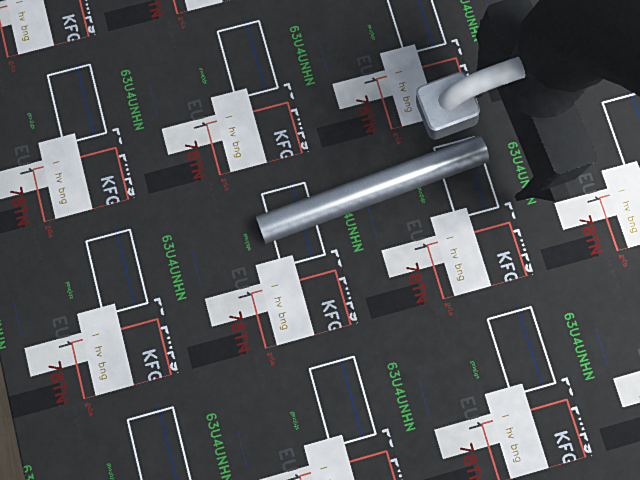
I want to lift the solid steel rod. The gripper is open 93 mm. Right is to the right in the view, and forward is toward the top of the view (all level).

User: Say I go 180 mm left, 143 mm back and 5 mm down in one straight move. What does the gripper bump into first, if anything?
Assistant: The solid steel rod
